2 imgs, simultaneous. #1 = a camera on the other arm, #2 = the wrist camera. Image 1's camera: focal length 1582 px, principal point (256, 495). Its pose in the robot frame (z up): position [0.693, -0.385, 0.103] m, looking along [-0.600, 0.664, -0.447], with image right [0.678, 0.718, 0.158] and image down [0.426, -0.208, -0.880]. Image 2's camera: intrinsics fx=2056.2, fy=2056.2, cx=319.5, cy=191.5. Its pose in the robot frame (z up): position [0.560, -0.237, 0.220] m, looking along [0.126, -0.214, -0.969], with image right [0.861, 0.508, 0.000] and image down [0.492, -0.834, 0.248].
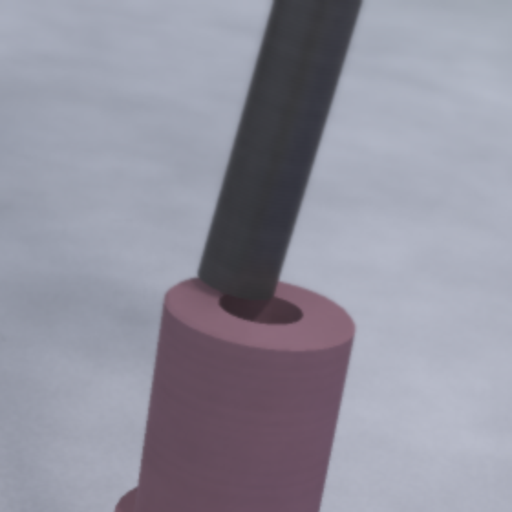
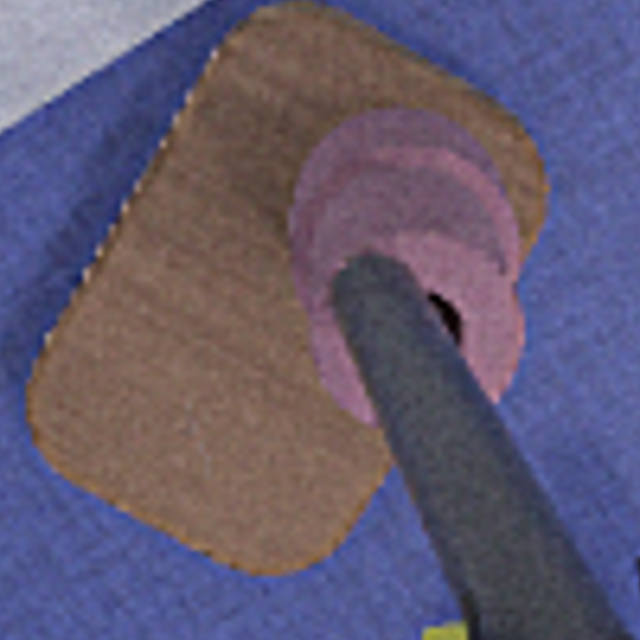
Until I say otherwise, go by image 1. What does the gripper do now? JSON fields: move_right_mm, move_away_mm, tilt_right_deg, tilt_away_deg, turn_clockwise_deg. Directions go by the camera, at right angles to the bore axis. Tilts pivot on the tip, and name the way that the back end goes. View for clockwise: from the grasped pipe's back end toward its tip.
{"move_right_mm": 2.8, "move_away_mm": -4.3, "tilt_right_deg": -7, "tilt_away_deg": 0, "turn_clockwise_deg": 0}
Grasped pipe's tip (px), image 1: (236, 282)
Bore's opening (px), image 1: (260, 308)
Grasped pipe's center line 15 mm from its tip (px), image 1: (278, 135)
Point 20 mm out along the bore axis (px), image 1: (296, 100)
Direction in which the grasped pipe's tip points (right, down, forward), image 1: [-0.27, 0.86, 0.44]
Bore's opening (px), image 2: (417, 335)
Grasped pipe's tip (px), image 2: (375, 298)
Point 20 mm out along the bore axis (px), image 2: (429, 417)
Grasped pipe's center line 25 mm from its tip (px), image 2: (422, 390)
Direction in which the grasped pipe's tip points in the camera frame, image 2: [-0.11, -0.22, 0.97]
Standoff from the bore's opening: 1 mm
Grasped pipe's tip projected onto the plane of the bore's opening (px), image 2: (374, 296)
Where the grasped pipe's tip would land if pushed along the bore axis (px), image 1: (235, 288)
